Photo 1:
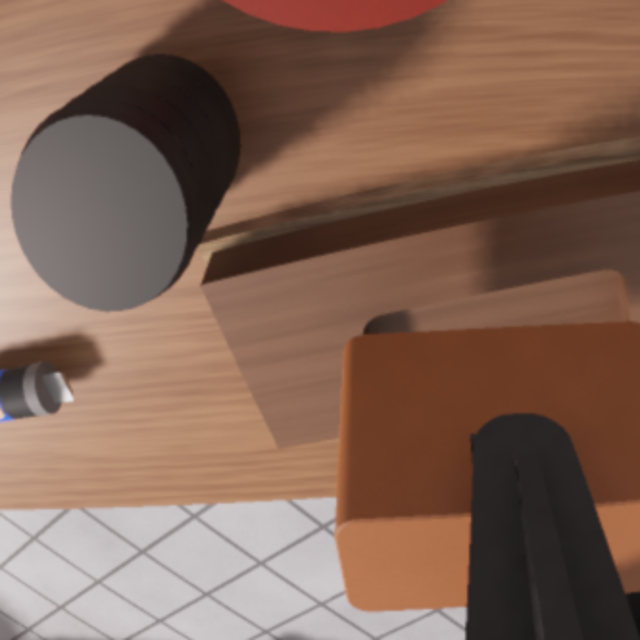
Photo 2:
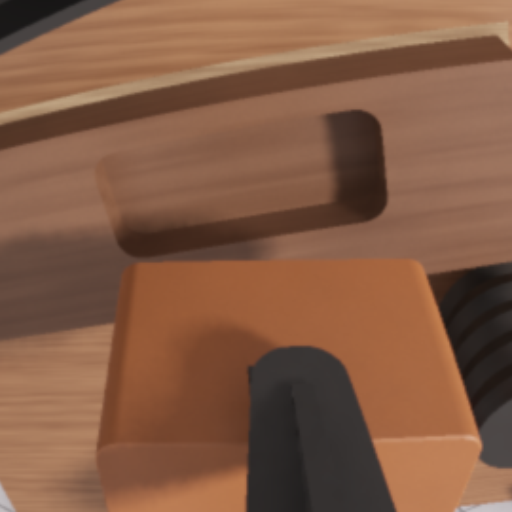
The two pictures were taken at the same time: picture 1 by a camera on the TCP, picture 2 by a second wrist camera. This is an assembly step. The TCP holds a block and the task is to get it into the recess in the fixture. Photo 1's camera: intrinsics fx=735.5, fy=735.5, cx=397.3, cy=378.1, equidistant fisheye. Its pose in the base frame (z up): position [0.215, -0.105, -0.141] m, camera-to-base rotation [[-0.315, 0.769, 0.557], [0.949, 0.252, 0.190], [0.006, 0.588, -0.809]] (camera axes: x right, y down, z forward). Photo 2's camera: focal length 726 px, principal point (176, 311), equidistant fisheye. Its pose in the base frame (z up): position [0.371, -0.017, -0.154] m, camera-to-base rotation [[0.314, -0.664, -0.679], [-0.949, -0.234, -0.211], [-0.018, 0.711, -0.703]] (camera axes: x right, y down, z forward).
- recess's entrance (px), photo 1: (501, 341)
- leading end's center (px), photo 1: (497, 377)
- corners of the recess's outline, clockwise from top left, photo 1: (356, 319), (627, 265), (631, 362), (387, 410)
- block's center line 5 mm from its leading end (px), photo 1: (500, 395)
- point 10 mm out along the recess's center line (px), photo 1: (507, 370)
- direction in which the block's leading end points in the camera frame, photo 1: [-0.02, -0.65, 0.76]
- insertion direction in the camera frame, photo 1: [-0.02, -0.65, 0.76]
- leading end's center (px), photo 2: (273, 309)
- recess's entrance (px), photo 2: (243, 187)
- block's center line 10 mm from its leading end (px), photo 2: (276, 345)
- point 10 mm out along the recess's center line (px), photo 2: (246, 213)
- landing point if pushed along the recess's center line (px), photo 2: (265, 232)
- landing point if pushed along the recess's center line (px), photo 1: (481, 300)
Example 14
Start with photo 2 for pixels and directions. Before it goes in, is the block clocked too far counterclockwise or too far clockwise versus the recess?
clockwise
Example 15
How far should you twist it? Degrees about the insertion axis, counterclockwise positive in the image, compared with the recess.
+10
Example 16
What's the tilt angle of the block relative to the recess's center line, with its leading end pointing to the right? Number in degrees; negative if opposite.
0
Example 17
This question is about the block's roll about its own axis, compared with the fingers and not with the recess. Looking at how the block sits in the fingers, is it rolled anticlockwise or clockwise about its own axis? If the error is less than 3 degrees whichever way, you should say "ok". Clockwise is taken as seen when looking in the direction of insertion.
ok
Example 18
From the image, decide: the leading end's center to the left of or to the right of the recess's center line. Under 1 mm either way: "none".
right
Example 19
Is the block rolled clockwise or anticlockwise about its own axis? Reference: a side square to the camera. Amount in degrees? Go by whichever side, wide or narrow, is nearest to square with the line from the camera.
clockwise, 6 degrees
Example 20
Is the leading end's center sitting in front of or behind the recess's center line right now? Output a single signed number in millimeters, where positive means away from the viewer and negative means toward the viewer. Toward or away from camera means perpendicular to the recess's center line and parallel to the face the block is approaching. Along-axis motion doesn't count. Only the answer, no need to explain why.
11.7
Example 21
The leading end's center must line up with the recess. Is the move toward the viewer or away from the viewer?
toward
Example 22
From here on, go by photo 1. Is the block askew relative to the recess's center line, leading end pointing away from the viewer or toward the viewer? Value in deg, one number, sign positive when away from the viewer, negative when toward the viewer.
0
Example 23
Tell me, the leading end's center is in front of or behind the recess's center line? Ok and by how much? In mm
in front, 12.0 mm
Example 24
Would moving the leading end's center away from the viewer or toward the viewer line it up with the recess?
away
